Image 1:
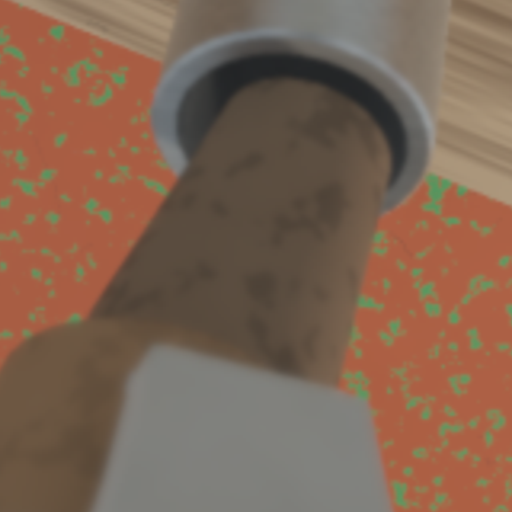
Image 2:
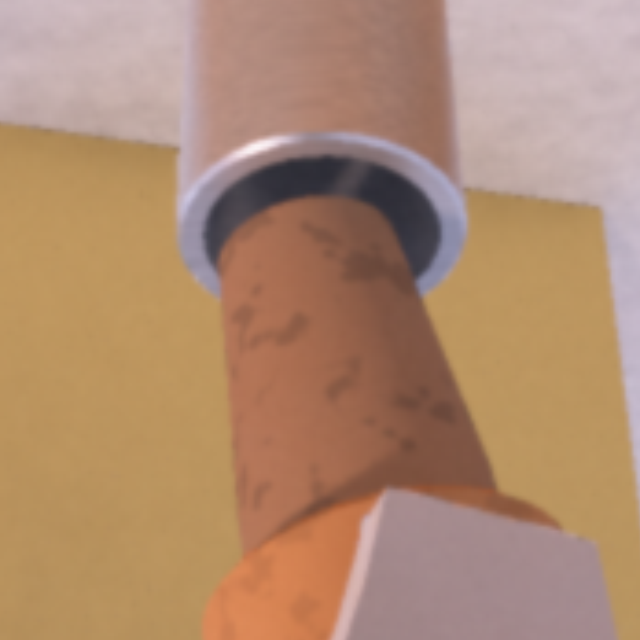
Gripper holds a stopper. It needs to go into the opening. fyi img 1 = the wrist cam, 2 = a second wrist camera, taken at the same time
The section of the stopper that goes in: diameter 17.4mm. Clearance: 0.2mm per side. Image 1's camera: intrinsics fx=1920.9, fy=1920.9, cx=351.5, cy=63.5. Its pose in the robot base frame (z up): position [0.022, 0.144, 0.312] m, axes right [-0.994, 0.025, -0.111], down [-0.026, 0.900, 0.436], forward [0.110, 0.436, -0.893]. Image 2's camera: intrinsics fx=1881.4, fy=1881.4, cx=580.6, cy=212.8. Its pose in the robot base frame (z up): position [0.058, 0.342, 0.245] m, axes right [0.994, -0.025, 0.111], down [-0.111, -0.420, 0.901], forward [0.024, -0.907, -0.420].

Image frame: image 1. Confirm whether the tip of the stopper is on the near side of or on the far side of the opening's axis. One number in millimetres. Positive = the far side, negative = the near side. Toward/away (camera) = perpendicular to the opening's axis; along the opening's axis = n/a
-1
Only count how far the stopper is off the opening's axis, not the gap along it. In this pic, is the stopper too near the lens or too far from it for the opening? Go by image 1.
Too near
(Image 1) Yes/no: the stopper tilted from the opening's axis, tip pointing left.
No
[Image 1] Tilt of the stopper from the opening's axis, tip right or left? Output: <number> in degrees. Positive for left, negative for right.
-10
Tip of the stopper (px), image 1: [304, 147]
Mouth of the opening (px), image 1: [291, 138]
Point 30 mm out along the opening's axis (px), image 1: [229, 468]
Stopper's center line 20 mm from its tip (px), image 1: [219, 342]
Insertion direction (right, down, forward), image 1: [0.11, -0.68, 0.72]
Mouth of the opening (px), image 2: [323, 238]
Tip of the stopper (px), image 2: [308, 256]
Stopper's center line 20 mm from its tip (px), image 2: [360, 475]
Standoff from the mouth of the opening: 1 mm
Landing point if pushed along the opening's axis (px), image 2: [308, 243]
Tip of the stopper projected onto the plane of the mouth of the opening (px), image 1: [306, 135]
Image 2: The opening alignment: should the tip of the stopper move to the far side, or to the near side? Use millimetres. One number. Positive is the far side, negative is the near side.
-1
